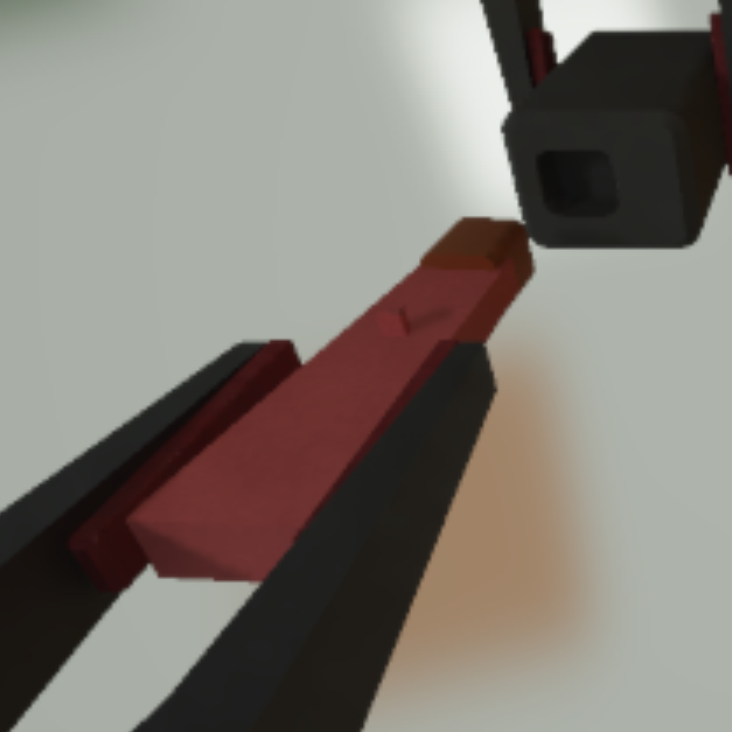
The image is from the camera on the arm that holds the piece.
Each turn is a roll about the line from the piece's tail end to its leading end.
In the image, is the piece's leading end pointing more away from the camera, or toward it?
away
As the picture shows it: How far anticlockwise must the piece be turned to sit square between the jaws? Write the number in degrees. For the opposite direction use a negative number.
0.0
